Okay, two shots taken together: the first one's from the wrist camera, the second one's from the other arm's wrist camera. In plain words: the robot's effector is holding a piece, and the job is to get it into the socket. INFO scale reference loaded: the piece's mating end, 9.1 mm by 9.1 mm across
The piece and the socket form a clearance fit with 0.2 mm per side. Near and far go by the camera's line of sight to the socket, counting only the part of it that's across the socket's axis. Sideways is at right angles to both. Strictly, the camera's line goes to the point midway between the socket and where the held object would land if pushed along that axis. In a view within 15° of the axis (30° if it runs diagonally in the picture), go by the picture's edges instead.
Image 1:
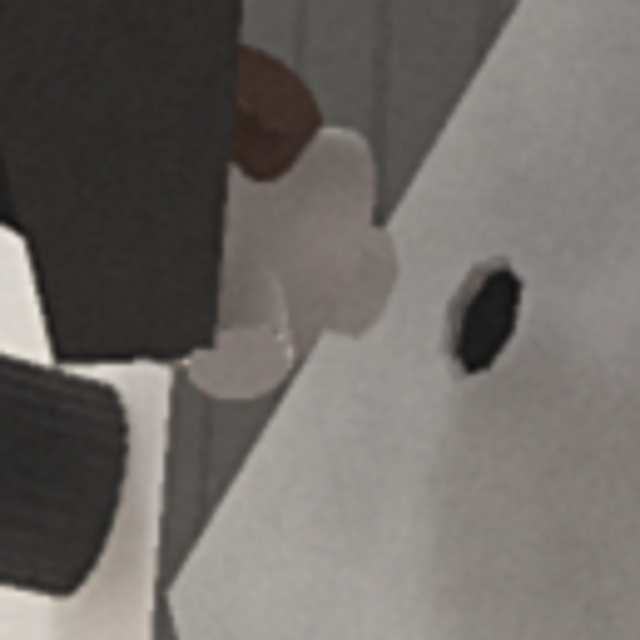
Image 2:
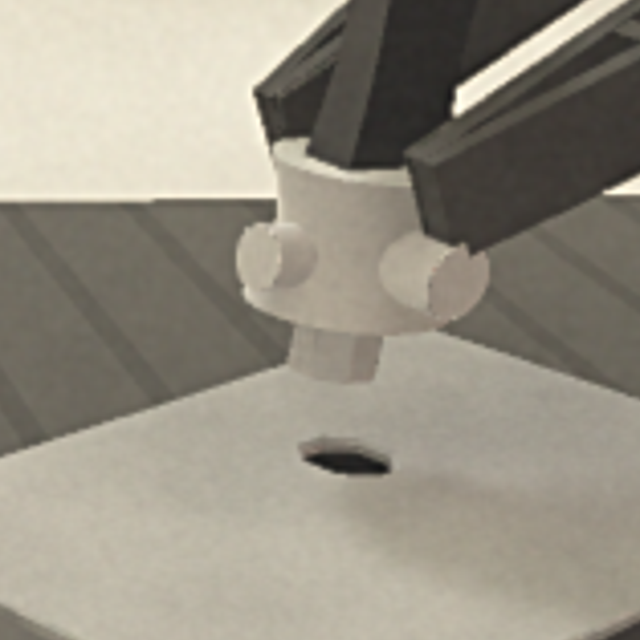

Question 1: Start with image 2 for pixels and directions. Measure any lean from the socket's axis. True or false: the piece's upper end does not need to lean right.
true
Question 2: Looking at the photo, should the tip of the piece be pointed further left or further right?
It should be pointed further right.
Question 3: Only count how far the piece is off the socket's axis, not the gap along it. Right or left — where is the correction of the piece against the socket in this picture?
Right
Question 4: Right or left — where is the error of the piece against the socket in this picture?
Left
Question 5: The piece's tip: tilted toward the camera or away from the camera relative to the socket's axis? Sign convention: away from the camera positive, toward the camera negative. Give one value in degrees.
-3
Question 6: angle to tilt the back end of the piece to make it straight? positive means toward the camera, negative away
+3°
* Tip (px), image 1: (365, 288)
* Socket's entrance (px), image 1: (479, 318)
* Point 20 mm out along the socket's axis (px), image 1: (279, 246)
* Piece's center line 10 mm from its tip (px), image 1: (267, 246)
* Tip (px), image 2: (331, 369)
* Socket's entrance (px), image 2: (349, 456)
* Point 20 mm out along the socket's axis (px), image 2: (383, 280)
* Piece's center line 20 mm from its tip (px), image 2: (371, 185)
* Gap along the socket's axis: 9.6 mm
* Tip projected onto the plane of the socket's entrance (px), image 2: (316, 452)
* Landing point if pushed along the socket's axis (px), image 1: (455, 320)
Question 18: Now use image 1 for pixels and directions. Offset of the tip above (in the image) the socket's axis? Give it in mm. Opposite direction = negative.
-0.8
